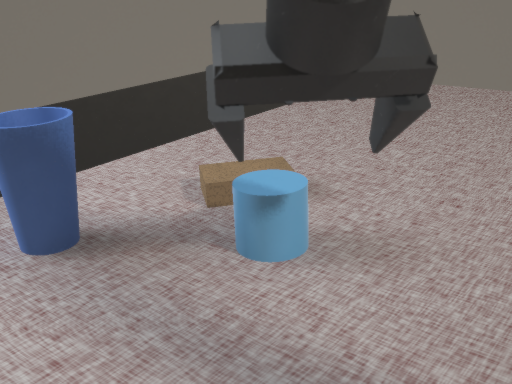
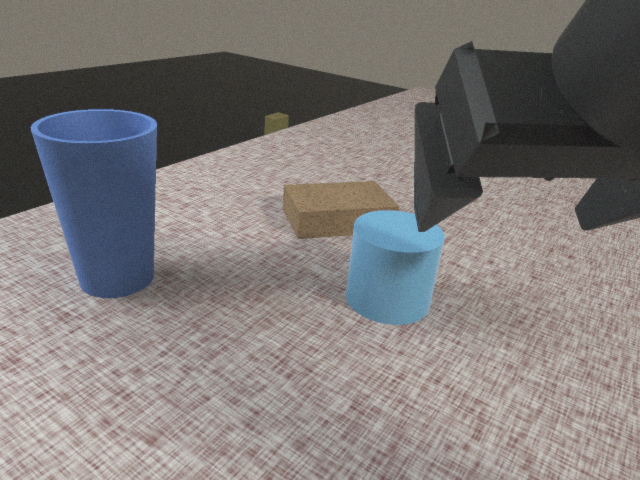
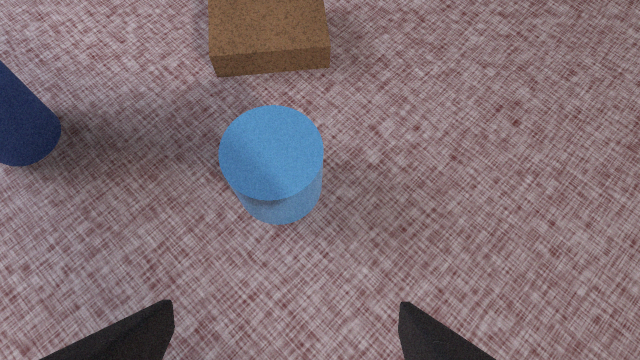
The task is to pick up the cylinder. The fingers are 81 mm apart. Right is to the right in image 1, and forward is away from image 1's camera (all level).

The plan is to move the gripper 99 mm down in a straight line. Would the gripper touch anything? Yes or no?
No
